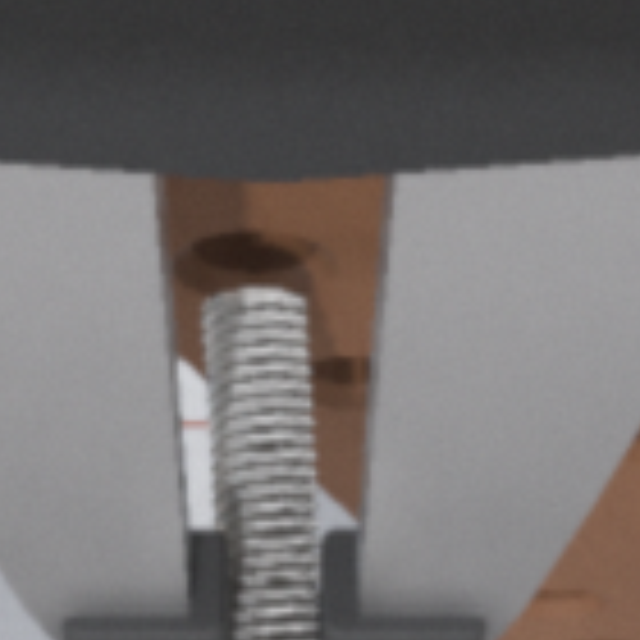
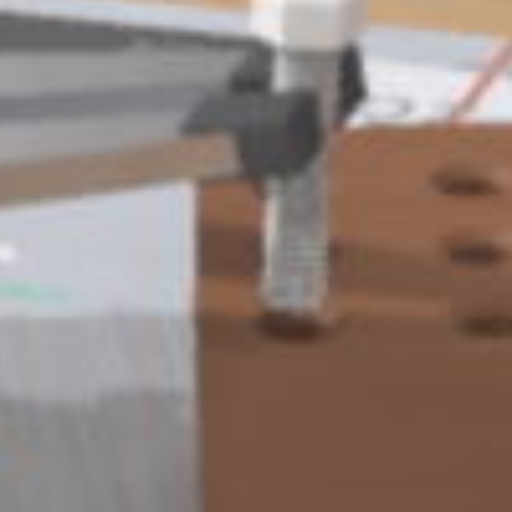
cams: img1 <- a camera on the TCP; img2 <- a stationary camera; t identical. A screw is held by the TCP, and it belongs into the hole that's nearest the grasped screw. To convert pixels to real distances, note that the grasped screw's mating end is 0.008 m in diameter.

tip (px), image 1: (253, 305)
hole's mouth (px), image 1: (254, 267)
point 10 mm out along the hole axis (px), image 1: (254, 395)
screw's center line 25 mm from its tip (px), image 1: (272, 636)
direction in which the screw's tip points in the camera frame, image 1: [-0.06, -0.99, 0.11]
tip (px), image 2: (293, 298)
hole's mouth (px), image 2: (299, 322)
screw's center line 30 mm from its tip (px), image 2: (305, 79)
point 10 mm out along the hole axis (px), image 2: (298, 251)
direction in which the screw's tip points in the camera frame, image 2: [-0.06, 0.94, 0.34]
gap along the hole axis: 3.3 mm
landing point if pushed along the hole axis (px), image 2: (293, 322)
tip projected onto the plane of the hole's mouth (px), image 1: (253, 263)
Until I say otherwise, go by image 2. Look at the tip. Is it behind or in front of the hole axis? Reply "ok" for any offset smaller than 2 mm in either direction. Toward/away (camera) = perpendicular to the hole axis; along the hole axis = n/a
ok
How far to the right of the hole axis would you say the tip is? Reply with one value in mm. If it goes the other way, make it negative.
-0.8
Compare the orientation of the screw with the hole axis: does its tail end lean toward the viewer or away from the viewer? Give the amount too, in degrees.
away, 2°
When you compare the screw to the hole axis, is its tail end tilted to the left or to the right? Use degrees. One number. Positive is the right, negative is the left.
4
